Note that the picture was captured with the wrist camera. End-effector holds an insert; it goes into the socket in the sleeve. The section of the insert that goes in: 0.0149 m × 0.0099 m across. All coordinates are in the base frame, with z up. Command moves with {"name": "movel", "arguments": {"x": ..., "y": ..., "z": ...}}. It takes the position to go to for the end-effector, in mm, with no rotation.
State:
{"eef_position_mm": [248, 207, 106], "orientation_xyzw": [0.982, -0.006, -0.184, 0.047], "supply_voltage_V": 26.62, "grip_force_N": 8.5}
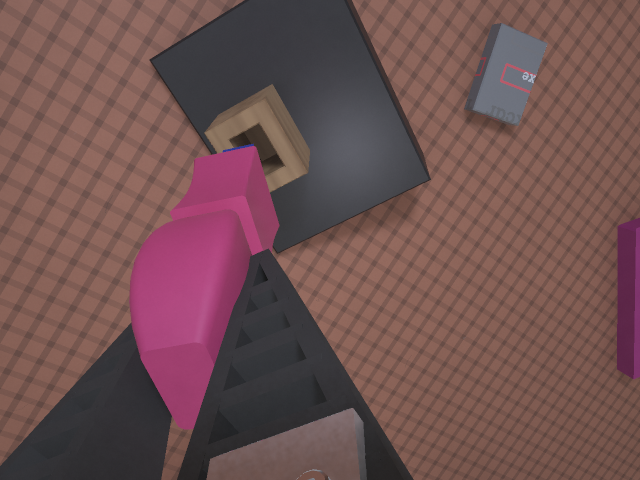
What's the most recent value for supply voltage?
26.62 V
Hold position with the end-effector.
{"name": "movel", "arguments": {"x": 248, "y": 207, "z": 106}}
